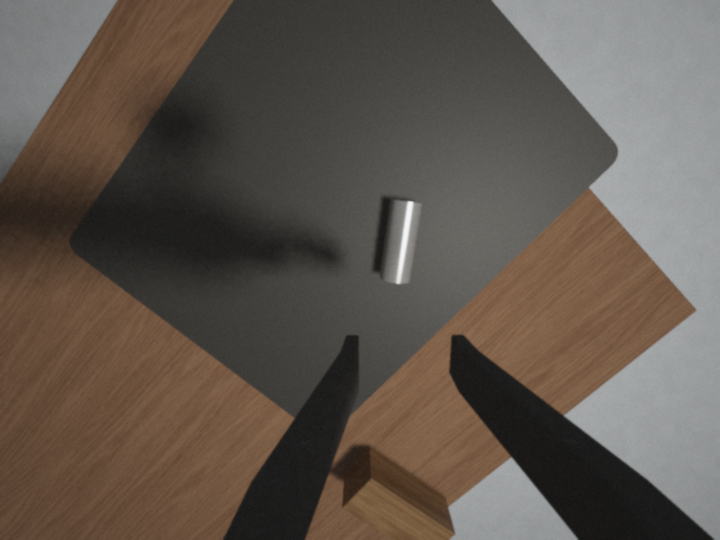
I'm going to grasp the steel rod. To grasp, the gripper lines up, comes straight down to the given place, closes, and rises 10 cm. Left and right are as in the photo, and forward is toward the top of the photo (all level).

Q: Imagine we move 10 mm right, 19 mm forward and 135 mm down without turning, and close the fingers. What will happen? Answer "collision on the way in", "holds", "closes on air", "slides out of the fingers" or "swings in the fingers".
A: slides out of the fingers

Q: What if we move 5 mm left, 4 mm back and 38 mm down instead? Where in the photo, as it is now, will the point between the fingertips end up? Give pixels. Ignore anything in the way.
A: (388, 329)

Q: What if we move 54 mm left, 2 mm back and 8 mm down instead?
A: (301, 349)

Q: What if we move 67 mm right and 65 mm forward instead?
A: (555, 225)

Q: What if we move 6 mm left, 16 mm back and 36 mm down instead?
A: (386, 349)

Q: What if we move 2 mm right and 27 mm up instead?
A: (418, 386)

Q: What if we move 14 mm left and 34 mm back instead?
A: (376, 412)

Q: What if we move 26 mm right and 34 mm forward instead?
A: (460, 289)

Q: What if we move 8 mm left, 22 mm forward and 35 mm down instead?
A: (384, 291)
